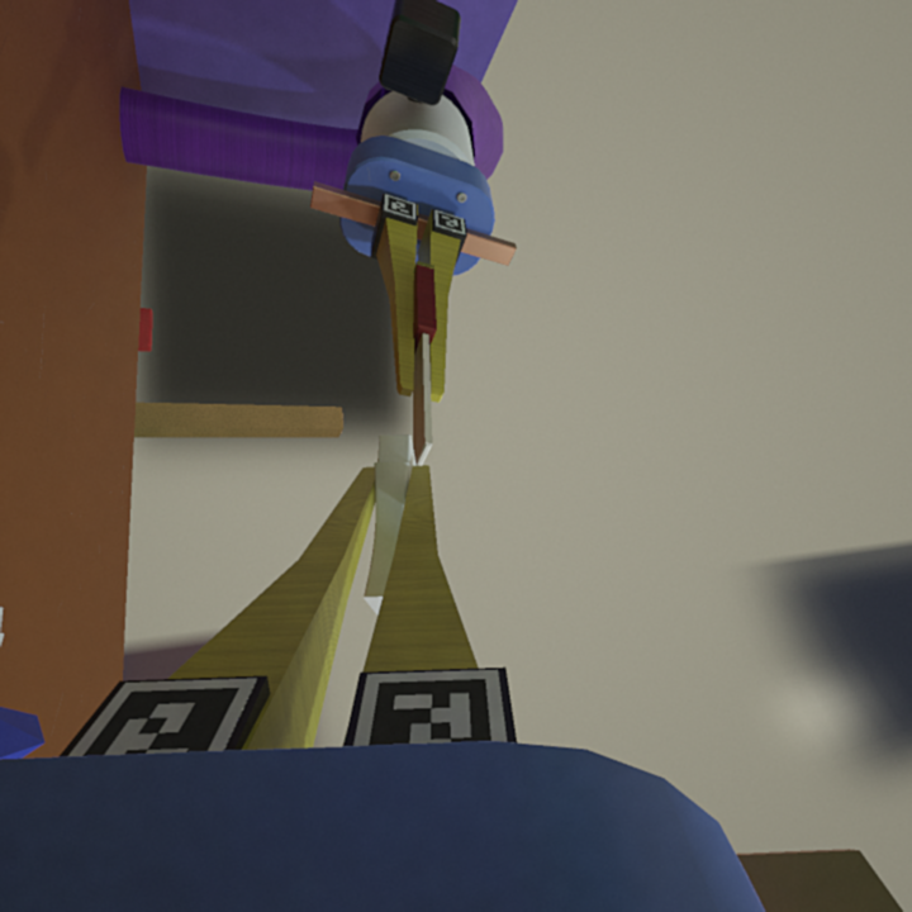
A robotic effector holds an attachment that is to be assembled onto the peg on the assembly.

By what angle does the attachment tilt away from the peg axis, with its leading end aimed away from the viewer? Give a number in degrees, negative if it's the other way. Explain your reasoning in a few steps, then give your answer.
If it were straight, the attachment would be seen about 51° from end-on
It's seen about 64° from end-on
Its tail end leans 64 - 51 = 13° away from the viewer, so its leading end points toward the viewer
So: -13
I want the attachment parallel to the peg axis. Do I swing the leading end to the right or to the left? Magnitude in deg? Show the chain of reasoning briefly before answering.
Leading end at [398, 450]
30 mm back along its center line: [393, 545]
If it were straight, that would be at [397, 536]
The difference has a component of 4.6 px to the left
At about 3.64 px/mm, that's 4.6 / 3.64 = 1.3 mm
Its tail end leans asin(1.3 / 30) = 2° that way, so its leading end points to the right
So: Left, 2 degrees
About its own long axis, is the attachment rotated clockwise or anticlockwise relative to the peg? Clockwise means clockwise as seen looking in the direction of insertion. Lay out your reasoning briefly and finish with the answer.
Across its leading end, its midline runs from [383, 450] to [413, 450]
Matched to the peg, that would run from [384, 448] to [413, 452]
So it's rolled about 20° anticlockwise
So: Anticlockwise
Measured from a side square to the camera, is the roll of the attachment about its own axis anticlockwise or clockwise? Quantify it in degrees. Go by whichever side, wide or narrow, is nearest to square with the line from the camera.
Anticlockwise, 7 degrees
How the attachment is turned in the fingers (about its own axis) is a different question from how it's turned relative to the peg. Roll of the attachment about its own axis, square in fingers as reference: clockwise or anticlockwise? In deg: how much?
0 degrees
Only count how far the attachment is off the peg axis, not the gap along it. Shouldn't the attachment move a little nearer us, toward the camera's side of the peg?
No
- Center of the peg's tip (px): [422, 457]
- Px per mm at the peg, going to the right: 3.0
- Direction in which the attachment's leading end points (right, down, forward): [0.00, -0.89, 0.45]
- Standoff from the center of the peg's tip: 7.5 mm
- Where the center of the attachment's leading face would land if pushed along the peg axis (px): [399, 431]
